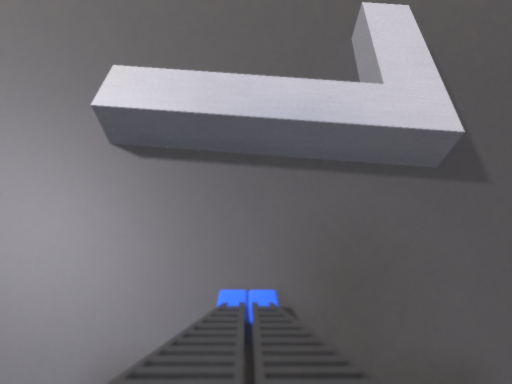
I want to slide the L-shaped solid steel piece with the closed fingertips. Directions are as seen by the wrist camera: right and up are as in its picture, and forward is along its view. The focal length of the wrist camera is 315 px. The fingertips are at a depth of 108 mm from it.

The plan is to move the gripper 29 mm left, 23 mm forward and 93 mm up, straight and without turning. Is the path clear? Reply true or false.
true

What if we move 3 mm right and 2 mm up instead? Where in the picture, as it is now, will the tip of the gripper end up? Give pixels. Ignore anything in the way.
(257, 295)
